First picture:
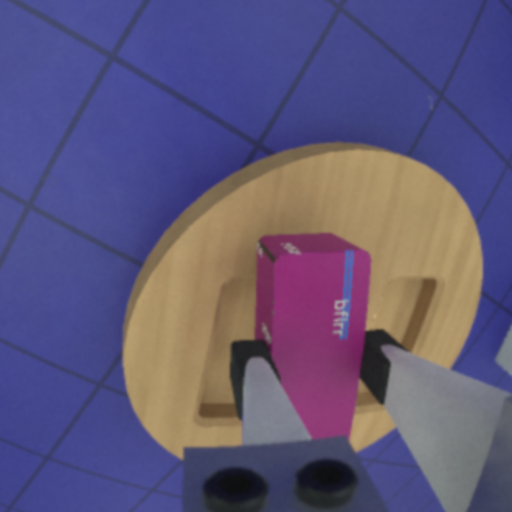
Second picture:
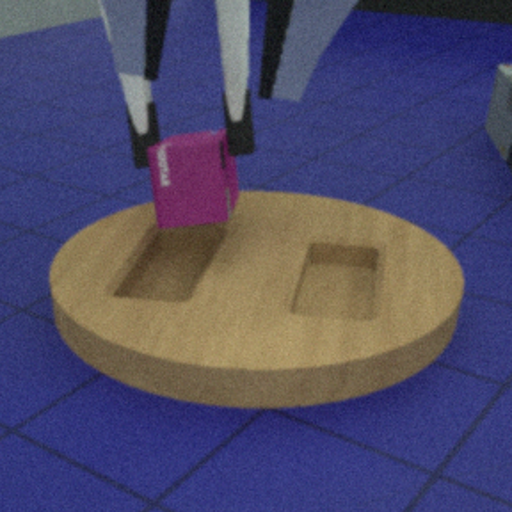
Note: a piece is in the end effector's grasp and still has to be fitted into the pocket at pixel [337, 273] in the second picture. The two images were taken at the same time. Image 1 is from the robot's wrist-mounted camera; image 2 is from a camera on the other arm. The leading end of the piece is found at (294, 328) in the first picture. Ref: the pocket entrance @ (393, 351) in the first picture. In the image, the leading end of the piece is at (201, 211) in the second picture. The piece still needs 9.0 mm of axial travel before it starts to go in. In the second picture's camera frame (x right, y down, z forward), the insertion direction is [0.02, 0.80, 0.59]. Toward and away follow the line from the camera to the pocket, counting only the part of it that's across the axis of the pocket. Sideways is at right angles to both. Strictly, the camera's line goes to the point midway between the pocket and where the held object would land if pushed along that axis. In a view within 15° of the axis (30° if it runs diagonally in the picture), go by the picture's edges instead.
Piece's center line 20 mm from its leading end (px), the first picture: (315, 362)
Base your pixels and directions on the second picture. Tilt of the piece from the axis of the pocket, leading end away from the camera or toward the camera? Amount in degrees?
Toward, 12 deg
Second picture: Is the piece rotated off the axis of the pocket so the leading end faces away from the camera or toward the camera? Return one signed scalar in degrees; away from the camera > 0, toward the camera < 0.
-12
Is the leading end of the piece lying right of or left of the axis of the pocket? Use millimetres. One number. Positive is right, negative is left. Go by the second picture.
-41
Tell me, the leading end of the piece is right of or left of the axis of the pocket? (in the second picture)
Left
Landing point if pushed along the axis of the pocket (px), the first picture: (282, 311)
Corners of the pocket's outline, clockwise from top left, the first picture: (390, 282), (442, 280), (392, 404), (342, 412)
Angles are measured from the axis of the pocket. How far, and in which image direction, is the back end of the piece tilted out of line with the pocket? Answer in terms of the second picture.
8° to the left
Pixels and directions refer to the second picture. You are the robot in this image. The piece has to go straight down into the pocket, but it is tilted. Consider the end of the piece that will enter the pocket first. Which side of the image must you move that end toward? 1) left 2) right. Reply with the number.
1
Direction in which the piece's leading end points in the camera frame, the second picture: [0.13, 0.91, 0.40]
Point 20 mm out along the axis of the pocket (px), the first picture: (425, 387)
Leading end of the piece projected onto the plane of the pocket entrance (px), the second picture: (201, 238)
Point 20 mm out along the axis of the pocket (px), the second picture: (345, 205)
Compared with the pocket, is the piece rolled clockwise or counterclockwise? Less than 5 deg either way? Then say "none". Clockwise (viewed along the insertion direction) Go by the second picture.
Counterclockwise
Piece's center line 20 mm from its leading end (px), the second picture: (193, 142)
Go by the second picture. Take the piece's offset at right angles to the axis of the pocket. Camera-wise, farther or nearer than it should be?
Farther
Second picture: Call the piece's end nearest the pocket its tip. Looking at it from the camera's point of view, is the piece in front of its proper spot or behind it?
behind
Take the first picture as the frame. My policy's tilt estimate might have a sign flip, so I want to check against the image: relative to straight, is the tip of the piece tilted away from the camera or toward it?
The tip is tilted away from the camera.
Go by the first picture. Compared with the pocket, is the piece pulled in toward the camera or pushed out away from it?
Pulled in
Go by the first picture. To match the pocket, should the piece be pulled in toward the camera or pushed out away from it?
Pushed out
